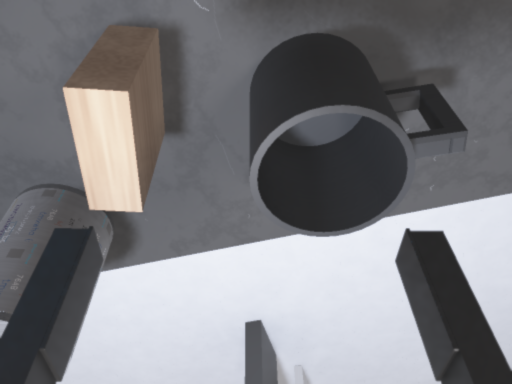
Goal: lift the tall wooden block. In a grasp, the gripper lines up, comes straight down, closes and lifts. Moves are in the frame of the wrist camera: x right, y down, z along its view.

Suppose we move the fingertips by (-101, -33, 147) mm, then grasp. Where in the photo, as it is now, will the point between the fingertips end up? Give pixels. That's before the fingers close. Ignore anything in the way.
(78, 156)

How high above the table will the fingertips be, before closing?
33 mm

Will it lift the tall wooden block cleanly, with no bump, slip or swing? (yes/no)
no
